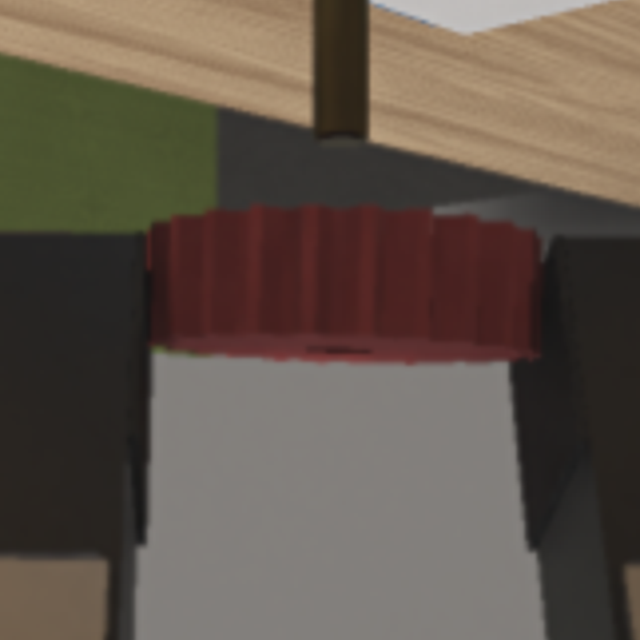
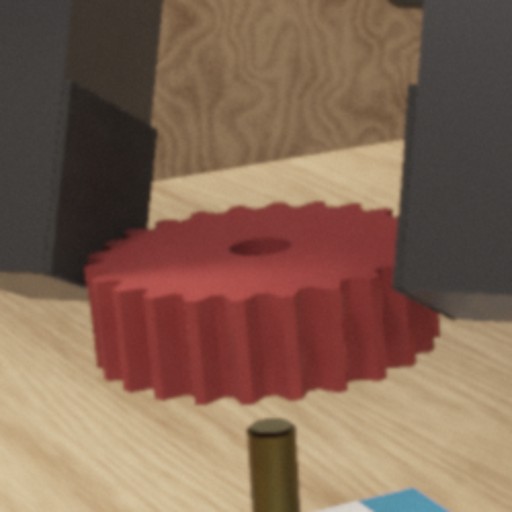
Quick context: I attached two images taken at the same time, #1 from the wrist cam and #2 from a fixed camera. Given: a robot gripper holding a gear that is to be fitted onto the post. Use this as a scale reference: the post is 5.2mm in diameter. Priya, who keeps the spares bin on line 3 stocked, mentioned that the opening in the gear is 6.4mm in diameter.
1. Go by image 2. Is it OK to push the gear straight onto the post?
Yes. It's lined up and straight, so slide it straight on.
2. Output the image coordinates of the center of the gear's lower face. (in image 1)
(342, 236)
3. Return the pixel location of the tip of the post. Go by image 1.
(340, 142)
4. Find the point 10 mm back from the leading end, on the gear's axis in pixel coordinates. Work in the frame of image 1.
(339, 347)
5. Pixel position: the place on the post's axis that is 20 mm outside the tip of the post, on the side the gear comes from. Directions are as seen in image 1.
(340, 362)
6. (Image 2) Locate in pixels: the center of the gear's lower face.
(268, 343)
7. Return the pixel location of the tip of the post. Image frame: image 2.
(271, 424)
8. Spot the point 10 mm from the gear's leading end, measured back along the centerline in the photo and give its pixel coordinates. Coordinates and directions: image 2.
(260, 249)
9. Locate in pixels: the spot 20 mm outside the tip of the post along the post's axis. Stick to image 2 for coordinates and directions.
(259, 237)
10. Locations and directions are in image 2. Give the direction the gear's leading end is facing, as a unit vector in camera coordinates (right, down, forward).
[0.08, 0.96, 0.27]
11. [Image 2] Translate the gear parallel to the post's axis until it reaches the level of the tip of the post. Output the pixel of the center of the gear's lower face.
(273, 423)
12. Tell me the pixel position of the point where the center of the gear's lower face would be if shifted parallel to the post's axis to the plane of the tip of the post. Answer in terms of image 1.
(342, 141)
